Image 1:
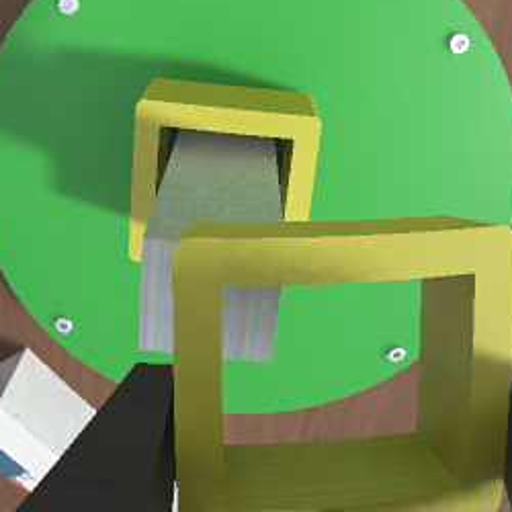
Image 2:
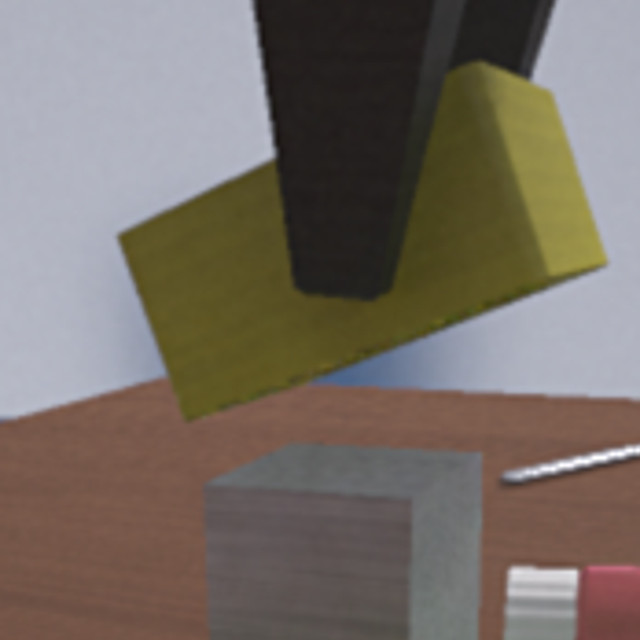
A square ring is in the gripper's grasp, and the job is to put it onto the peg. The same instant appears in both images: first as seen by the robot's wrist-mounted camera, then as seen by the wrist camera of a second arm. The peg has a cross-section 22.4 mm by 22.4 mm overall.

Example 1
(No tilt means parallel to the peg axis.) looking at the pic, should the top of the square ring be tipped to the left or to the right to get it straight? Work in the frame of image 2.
right
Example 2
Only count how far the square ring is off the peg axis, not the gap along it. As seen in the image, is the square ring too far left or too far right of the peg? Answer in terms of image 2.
Too far right
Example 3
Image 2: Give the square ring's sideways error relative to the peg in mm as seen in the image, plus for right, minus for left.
+6.5 mm
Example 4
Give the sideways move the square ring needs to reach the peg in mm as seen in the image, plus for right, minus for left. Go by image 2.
-6.5 mm
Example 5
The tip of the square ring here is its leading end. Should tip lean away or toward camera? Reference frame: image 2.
away
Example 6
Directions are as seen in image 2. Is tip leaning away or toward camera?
toward
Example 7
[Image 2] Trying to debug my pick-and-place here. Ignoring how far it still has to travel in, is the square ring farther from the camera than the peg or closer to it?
Farther
